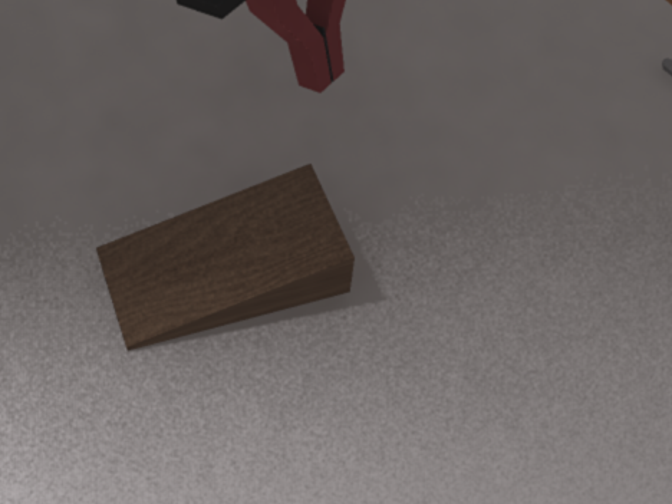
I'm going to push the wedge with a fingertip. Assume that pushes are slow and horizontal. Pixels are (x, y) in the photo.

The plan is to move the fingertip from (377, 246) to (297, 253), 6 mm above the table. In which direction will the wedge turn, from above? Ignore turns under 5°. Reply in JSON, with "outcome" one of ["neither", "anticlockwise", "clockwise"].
{"outcome": "neither"}
